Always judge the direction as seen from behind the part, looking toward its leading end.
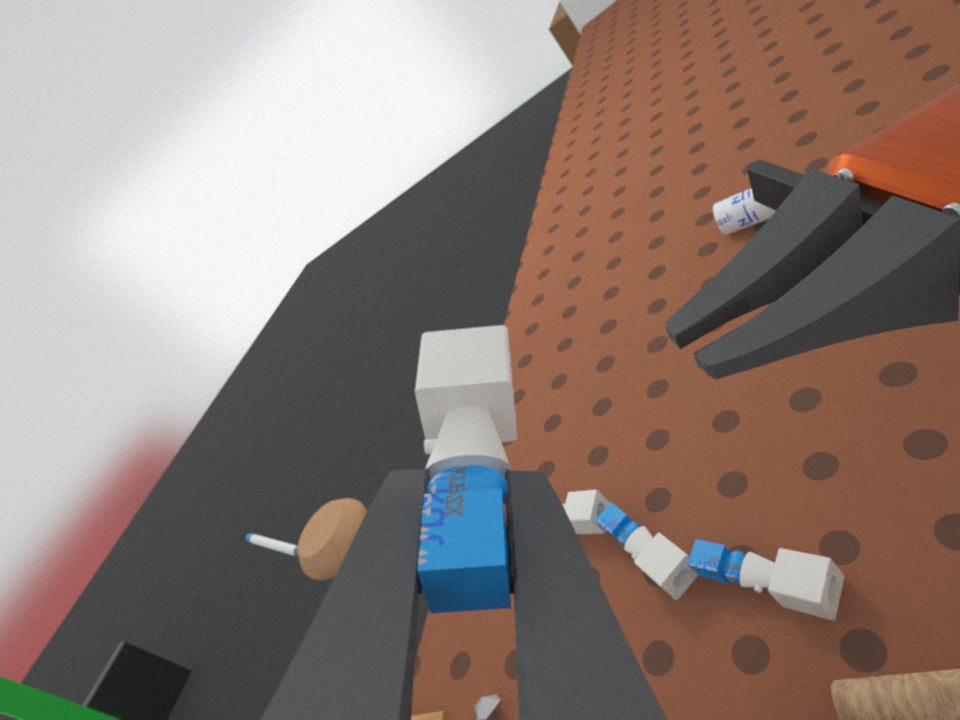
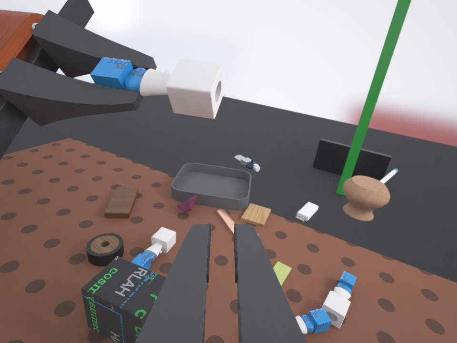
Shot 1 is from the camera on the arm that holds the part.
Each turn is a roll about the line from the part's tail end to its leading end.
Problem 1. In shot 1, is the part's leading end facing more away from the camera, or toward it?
away
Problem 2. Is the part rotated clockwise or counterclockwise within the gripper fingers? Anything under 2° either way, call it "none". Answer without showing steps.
counterclockwise
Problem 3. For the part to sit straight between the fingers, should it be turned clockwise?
yes
